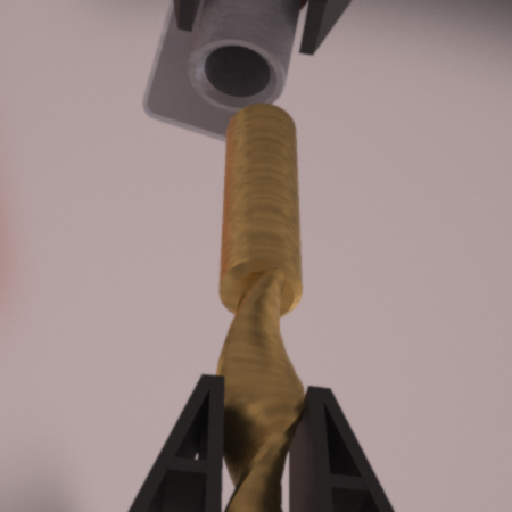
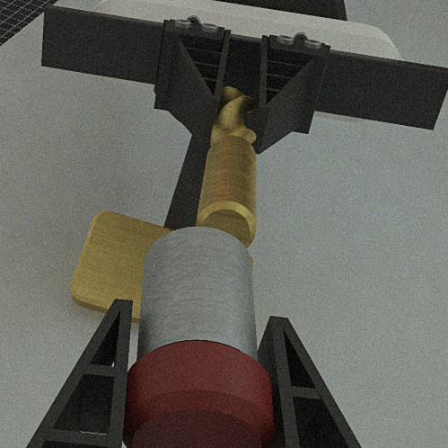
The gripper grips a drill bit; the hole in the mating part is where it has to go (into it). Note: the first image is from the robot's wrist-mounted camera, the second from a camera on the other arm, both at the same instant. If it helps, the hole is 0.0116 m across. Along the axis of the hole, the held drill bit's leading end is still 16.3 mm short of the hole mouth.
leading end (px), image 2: x=225, y=231
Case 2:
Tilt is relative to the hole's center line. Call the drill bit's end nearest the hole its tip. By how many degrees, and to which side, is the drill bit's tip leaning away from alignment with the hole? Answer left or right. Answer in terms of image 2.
3 degrees, left
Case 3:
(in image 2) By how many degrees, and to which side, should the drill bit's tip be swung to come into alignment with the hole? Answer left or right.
3 degrees, right
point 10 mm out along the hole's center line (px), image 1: x=225, y=121
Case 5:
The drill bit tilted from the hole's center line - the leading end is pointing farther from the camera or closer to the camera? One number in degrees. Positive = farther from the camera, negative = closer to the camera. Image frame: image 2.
-17
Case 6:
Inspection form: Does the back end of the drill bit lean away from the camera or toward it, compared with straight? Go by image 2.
The back end leans 17° away from the camera.
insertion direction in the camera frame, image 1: [0.19, -0.88, 0.42]
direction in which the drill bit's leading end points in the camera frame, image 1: [0.06, -0.76, 0.65]
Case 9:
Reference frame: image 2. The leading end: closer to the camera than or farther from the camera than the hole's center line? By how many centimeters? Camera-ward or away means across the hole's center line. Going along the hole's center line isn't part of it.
0.74 cm farther
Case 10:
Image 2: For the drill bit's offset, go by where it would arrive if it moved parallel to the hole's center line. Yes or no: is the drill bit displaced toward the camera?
No
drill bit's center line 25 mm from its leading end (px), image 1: x=260, y=229
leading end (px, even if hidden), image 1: x=261, y=130
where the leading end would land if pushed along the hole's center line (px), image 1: x=276, y=56
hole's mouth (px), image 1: x=235, y=77
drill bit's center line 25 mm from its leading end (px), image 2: x=229, y=181
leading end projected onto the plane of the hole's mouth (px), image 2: x=227, y=297
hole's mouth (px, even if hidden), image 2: x=197, y=265
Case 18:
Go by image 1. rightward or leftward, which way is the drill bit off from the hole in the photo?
rightward
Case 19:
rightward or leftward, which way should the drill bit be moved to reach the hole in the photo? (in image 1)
leftward
